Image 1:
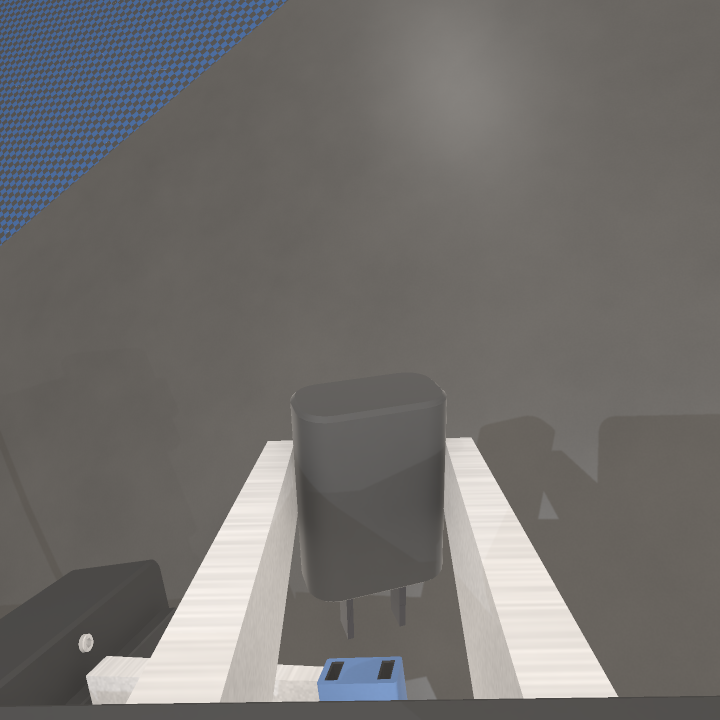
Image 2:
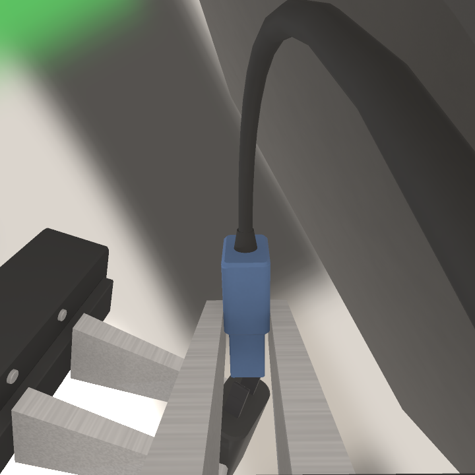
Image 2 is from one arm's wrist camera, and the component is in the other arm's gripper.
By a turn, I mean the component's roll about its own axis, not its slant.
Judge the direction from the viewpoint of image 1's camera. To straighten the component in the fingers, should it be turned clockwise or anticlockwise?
clockwise

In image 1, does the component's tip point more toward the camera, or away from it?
away
